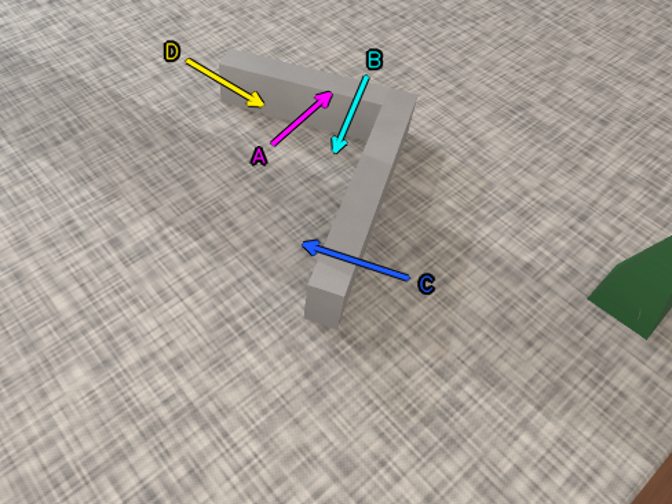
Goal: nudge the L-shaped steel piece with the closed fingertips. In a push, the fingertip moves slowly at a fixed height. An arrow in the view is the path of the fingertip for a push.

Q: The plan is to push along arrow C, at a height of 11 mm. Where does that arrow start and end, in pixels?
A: From [407, 278] to [305, 244]

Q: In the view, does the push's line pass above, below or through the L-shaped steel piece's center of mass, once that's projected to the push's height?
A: Below it

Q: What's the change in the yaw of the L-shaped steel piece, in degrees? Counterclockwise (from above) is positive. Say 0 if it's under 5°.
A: -25
